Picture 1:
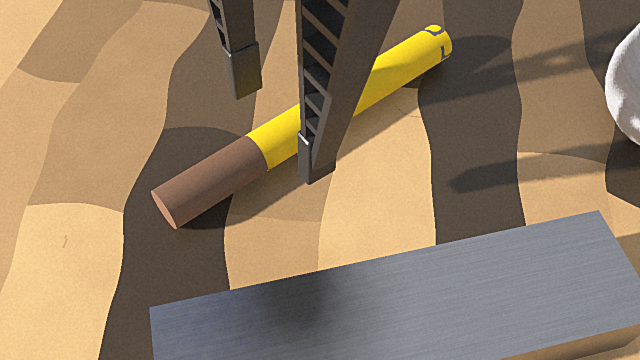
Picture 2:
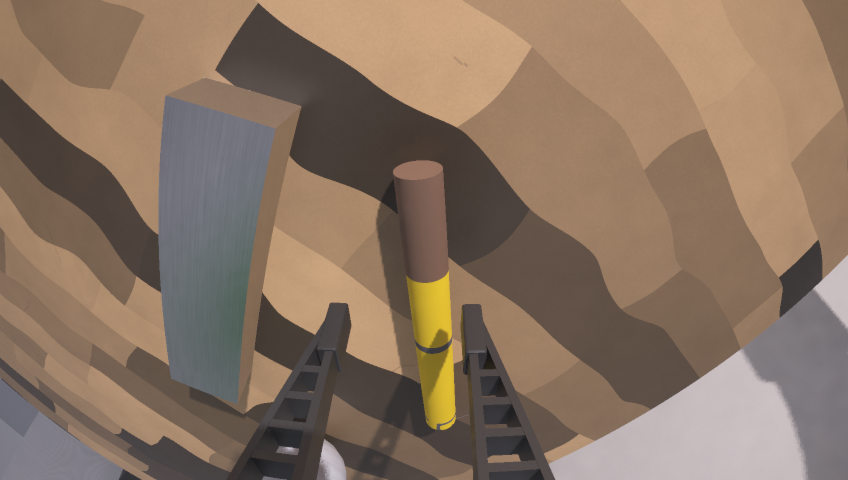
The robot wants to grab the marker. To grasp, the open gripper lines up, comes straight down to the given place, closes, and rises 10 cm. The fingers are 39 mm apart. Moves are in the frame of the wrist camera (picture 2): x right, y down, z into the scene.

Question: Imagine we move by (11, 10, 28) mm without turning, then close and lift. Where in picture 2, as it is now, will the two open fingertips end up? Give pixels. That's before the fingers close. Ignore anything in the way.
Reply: (387, 326) and (479, 327)

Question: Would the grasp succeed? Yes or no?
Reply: Yes

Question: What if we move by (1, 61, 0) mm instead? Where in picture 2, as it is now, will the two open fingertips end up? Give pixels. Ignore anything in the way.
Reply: (359, 465) and (460, 468)

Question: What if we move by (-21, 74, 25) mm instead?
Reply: (322, 459) and (406, 464)

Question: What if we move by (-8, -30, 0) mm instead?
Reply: (326, 228) and (437, 228)

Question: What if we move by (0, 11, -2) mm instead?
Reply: (350, 345) and (461, 347)

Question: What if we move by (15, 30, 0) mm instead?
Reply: (393, 394) and (500, 394)

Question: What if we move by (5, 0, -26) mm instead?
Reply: (351, 330) and (486, 332)
